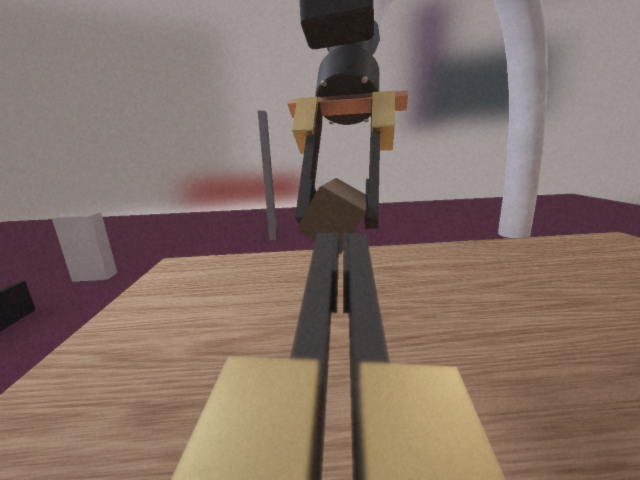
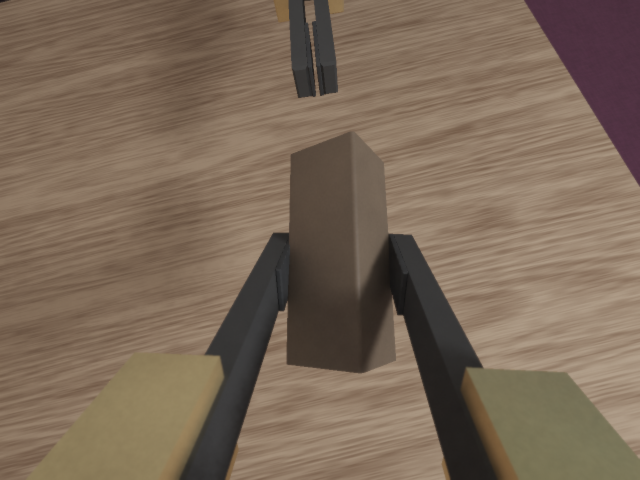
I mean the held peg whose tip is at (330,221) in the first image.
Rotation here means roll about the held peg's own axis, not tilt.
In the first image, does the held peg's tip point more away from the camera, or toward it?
Toward
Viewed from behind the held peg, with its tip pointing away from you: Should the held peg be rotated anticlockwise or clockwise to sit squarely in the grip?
Clockwise
